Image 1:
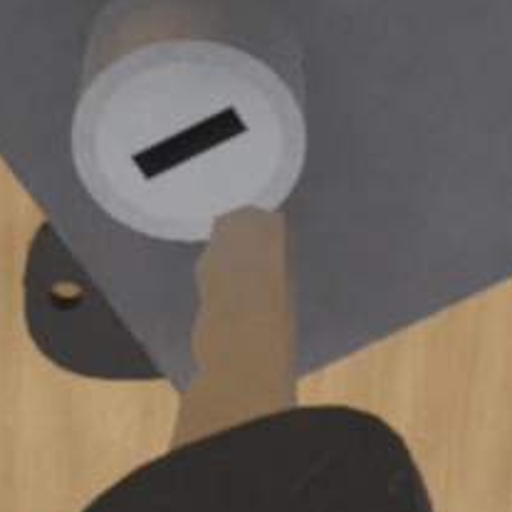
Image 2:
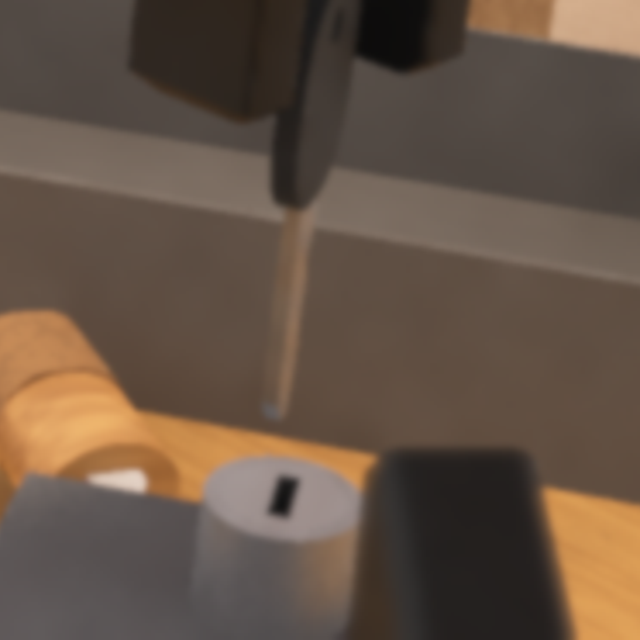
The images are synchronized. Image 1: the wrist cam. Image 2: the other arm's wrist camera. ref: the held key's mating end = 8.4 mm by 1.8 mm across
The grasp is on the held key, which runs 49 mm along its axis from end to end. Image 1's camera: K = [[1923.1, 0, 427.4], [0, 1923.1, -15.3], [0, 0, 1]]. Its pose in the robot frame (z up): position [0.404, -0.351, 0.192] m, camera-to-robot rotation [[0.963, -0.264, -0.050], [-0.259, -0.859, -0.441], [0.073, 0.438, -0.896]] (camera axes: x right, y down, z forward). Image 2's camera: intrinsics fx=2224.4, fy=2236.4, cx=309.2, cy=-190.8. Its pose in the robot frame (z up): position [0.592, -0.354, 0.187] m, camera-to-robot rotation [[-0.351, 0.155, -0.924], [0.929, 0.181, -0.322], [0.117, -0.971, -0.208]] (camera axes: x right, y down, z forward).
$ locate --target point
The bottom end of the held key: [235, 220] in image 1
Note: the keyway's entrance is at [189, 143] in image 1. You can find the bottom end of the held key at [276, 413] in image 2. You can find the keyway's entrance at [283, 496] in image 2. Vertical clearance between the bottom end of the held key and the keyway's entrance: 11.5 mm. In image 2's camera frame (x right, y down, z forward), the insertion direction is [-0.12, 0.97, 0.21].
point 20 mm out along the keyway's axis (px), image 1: [178, 291]
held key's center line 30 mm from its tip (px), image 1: [227, 499]
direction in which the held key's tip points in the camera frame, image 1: [-0.07, -0.44, 0.90]
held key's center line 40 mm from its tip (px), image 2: [319, 64]
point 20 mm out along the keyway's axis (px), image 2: [304, 330]
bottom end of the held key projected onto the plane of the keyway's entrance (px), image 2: [264, 509]
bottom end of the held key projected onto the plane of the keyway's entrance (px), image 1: [238, 140]
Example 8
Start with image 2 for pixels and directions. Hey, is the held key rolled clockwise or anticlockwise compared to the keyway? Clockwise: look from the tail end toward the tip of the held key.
clockwise
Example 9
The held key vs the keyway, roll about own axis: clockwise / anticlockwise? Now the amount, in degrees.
clockwise, 6 degrees
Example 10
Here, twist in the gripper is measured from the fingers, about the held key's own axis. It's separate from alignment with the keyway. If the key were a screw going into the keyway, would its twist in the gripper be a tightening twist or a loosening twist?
It would be a loosening twist of 26 degrees.
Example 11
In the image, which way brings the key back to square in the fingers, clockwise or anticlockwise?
clockwise
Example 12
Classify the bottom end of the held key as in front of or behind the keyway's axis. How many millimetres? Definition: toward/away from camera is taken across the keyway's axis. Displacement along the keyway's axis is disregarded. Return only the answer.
in front, 3 mm
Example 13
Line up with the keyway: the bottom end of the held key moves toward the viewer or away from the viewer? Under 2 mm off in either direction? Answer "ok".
away
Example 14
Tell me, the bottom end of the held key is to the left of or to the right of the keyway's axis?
left
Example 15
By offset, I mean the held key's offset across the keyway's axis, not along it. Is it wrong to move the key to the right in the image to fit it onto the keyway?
No
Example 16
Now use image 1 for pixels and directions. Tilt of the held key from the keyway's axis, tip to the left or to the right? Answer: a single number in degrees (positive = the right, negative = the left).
0
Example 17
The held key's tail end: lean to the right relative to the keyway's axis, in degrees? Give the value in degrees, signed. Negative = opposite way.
0
